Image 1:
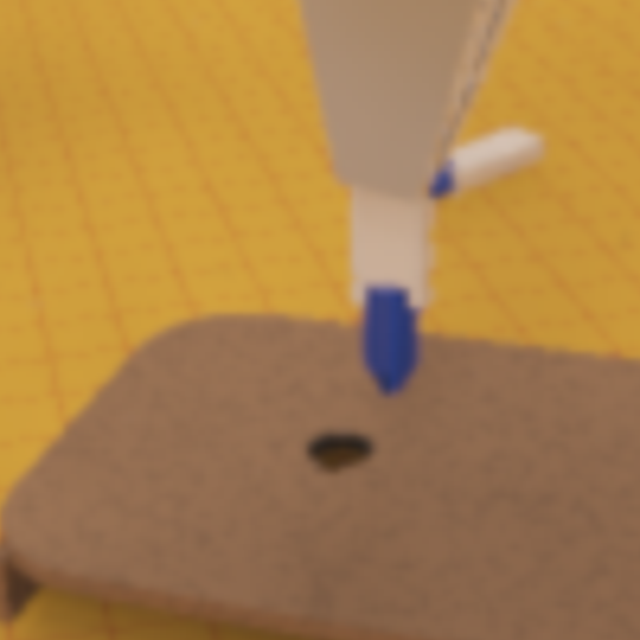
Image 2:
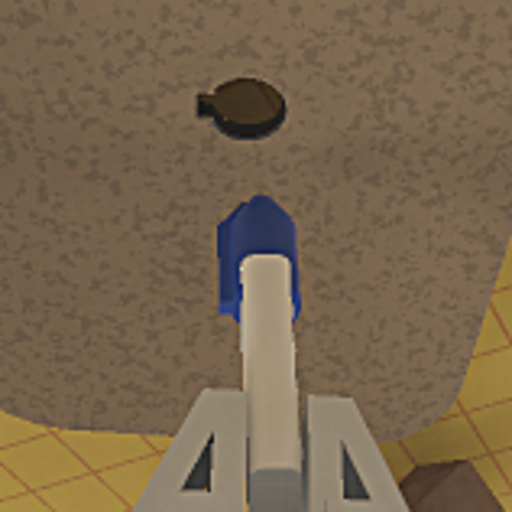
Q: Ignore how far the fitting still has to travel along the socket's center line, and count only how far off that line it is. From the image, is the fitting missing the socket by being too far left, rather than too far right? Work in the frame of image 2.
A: No
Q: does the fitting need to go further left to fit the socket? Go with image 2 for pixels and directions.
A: yes
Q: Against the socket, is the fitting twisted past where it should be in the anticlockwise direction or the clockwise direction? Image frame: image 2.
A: anticlockwise
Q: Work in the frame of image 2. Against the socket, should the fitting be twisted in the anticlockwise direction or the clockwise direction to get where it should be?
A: clockwise
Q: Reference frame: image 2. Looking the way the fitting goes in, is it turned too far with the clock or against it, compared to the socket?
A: Against it
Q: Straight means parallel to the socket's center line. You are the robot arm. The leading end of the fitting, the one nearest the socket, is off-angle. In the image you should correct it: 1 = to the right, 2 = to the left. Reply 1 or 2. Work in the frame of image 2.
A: 1
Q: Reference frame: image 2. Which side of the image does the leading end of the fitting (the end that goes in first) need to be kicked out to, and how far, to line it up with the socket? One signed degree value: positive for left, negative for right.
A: -3°
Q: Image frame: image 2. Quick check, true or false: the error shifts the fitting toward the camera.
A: False
